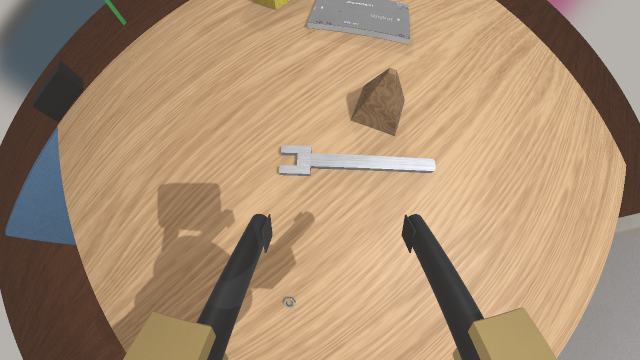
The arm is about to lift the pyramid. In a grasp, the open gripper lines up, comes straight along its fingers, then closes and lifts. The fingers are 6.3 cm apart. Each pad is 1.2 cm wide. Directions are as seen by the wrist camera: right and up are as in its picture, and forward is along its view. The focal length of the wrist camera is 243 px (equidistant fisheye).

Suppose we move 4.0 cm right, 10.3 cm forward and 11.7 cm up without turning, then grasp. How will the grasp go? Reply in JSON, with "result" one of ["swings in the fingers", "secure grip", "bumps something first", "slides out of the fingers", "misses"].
{"result": "secure grip"}

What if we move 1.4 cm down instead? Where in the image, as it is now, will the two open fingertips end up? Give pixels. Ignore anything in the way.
[272, 253] and [401, 253]

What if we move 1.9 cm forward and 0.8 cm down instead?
[278, 232] and [391, 233]

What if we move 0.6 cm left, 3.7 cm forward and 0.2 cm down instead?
[274, 217] and [374, 217]

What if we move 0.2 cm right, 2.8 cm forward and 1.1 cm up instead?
[284, 197] and [392, 197]

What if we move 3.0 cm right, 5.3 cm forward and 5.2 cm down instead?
[329, 281] and [413, 277]

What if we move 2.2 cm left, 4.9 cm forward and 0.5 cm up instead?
[254, 203] and [347, 204]

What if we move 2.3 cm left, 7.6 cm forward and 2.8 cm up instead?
[261, 171] and [341, 171]

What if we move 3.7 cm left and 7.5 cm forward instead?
[245, 206] and [324, 208]
